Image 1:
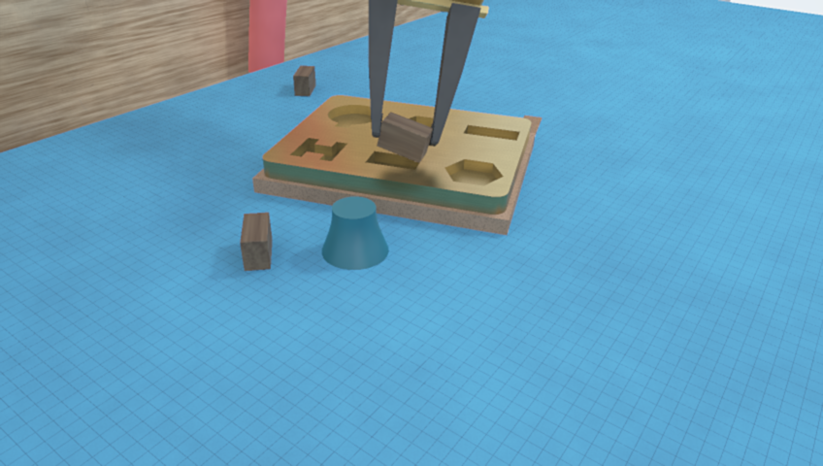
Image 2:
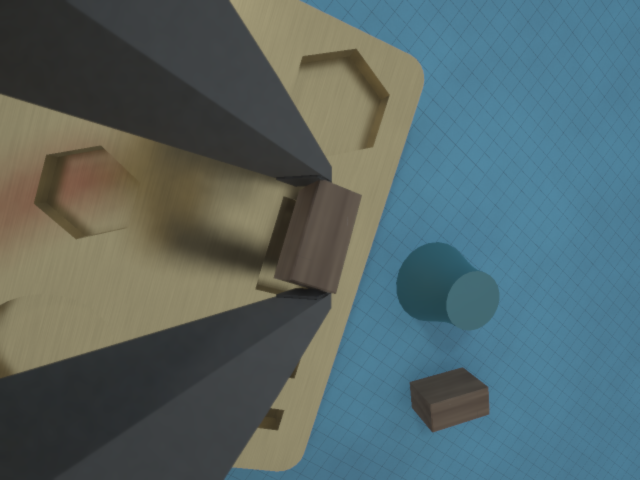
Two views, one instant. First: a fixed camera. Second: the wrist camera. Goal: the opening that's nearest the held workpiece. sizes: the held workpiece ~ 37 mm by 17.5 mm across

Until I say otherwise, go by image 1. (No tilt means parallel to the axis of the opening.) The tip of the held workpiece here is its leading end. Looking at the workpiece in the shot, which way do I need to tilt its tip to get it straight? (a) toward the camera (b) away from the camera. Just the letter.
a

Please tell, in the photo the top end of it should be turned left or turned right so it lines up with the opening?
left

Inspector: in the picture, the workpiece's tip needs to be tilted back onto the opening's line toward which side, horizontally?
Right

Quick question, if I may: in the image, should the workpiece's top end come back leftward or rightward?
It should come back 12° leftward.

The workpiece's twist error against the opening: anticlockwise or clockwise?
The twist error is clockwise.

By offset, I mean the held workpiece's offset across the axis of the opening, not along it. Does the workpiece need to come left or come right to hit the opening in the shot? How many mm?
Left, 5.8 mm

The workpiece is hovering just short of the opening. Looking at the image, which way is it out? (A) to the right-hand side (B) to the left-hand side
A

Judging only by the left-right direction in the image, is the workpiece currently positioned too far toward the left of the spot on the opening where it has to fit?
No

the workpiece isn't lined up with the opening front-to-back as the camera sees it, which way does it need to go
back, away from the camera

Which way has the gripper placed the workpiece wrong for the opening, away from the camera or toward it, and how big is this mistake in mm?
Toward the camera, 3.1 mm.

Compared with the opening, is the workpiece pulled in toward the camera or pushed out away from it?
Pulled in

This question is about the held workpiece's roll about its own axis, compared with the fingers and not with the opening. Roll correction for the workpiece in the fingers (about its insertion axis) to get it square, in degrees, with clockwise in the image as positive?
-18°

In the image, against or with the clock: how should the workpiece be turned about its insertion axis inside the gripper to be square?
against the clock

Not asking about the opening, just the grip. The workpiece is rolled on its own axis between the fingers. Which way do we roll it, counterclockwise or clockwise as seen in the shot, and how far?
Counterclockwise, 18°
